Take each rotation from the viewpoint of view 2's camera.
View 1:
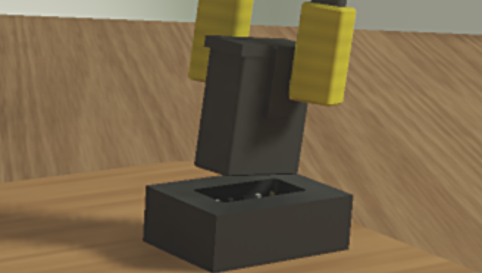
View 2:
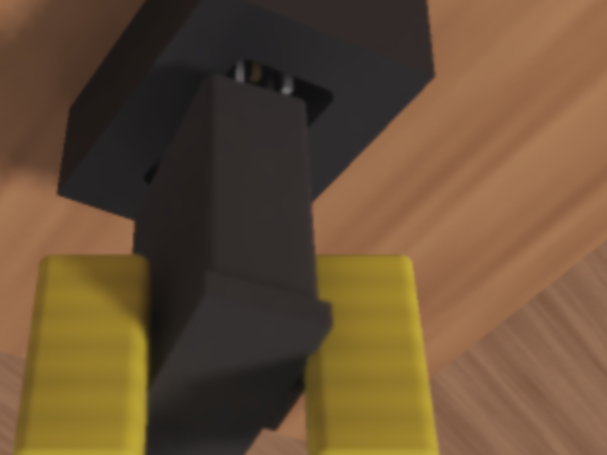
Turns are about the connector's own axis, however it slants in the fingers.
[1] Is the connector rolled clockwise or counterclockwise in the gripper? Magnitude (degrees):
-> 21 deg clockwise
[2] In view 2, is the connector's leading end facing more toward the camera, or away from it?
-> Away
